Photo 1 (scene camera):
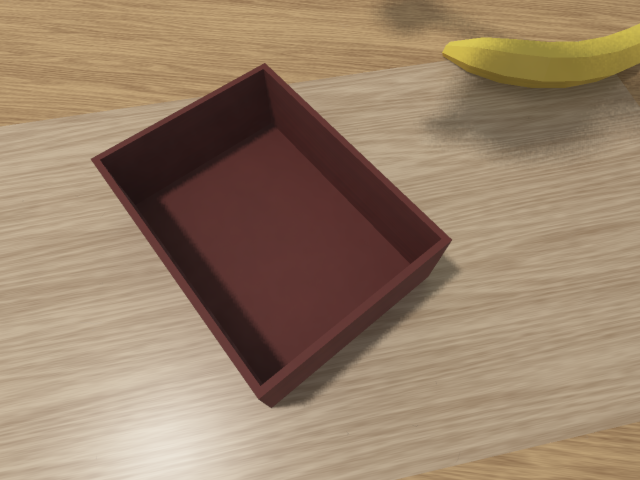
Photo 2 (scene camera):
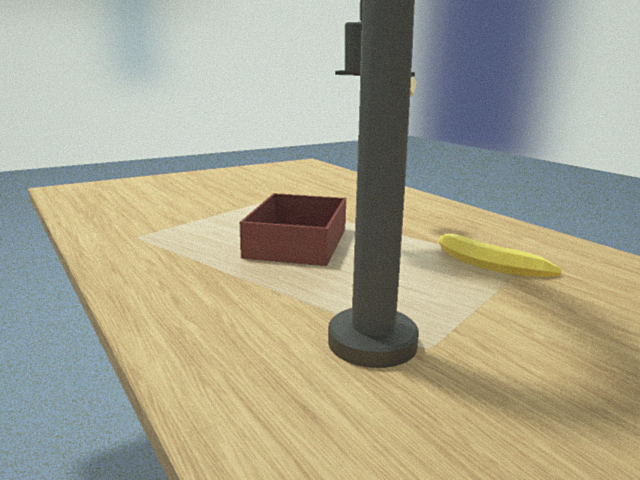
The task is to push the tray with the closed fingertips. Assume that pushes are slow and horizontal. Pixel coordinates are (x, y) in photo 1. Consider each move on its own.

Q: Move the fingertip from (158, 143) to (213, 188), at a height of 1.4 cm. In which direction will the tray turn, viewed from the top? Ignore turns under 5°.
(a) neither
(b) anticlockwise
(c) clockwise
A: a

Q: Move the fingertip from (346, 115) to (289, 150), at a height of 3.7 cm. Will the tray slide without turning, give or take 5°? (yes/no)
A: no

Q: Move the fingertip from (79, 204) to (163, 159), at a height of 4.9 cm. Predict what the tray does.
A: It slides, and turns clockwise by about 15° (seen from above).
